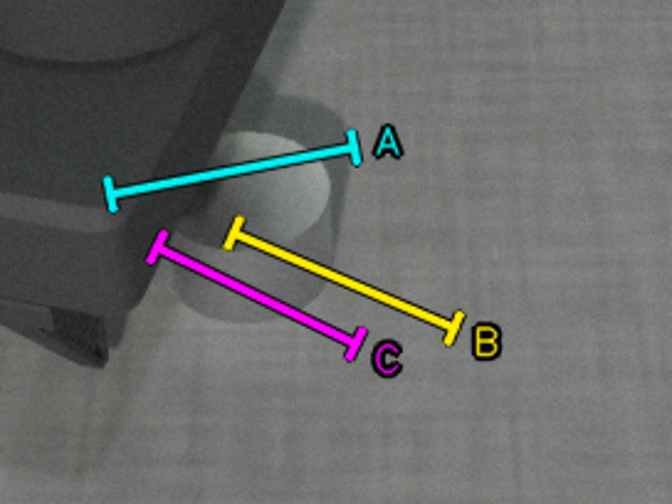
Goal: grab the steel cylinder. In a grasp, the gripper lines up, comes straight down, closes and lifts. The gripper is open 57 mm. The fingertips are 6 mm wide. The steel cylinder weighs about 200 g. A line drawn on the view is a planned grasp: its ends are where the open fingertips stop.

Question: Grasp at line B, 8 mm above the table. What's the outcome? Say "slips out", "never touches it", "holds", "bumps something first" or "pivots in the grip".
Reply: bumps something first
